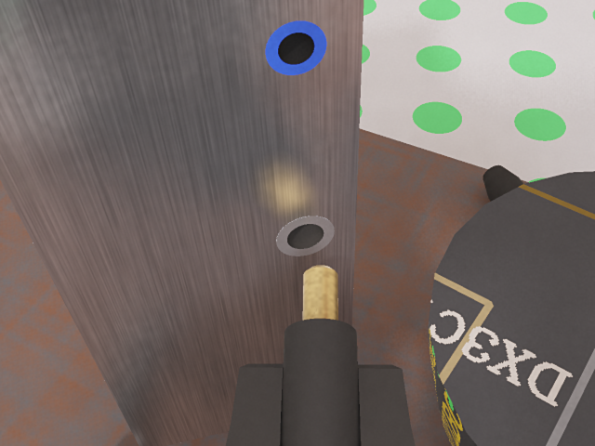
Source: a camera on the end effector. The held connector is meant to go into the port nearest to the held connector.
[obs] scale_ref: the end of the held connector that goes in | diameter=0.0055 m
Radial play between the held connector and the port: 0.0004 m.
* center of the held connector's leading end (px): [320, 271]
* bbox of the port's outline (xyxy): [287, 223, 323, 249]
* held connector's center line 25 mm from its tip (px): [320, 426]
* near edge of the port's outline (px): [301, 225]
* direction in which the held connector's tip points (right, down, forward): [0.02, -0.83, 0.56]
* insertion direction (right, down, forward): [-0.23, -0.72, 0.65]
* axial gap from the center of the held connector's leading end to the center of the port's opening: 6.3 mm
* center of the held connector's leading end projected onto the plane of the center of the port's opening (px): [311, 241]
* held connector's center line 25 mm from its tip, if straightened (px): [366, 412]

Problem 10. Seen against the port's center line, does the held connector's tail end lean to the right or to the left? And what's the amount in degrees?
left, 16 deg

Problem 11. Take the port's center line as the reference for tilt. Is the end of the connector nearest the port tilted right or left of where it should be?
right

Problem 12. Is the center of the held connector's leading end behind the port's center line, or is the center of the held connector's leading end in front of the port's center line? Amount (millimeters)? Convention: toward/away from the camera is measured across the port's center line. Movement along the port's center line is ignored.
behind, 1.8 mm

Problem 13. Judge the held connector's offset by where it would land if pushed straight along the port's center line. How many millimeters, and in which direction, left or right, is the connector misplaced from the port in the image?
0.6 mm, right

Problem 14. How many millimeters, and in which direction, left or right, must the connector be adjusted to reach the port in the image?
0.6 mm, left

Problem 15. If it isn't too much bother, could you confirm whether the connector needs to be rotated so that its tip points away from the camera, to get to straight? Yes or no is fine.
Yes
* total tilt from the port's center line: 16 deg
